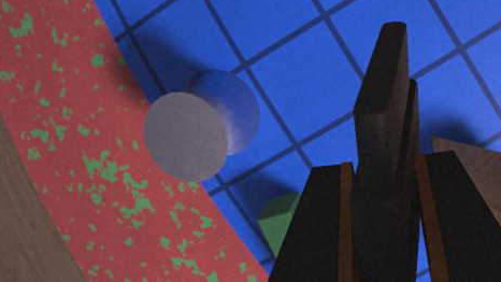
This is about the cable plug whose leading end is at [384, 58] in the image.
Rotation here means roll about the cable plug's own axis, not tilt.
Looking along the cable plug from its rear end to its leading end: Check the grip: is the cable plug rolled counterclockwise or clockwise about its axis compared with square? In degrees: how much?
8° counterclockwise

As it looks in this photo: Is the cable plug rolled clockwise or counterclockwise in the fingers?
Clockwise

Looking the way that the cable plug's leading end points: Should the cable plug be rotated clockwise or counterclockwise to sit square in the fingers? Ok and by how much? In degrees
8° clockwise

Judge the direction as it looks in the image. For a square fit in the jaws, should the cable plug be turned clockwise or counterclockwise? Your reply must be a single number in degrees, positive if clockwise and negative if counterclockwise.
-8
